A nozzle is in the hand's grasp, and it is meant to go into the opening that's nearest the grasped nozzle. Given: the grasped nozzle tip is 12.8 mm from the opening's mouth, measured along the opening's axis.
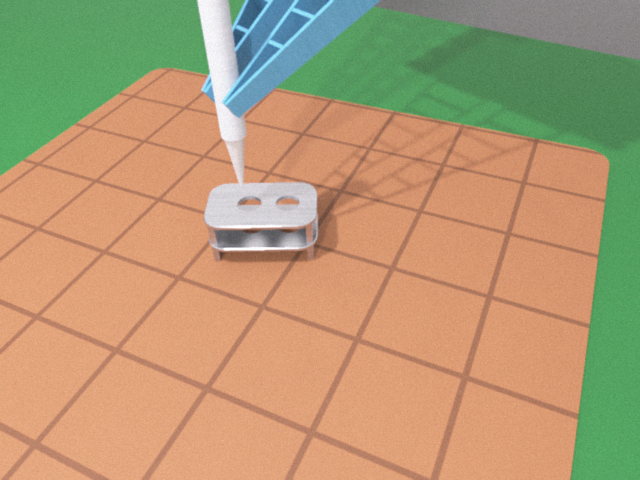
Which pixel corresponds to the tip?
(241, 184)
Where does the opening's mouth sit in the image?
(249, 203)
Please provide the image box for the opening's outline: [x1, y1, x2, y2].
[237, 196, 261, 211]
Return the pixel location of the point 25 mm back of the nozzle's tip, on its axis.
(234, 137)
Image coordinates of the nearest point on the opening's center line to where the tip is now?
(246, 181)
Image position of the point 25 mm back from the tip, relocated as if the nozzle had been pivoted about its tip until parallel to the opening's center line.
(234, 137)
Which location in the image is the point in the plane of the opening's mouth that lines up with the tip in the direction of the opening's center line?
(245, 206)
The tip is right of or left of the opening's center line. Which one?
left
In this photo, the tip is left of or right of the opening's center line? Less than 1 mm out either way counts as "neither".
left
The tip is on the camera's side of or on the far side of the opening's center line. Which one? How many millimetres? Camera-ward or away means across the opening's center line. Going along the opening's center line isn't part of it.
1.5 mm to the camera's side
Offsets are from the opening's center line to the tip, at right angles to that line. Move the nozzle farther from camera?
Yes
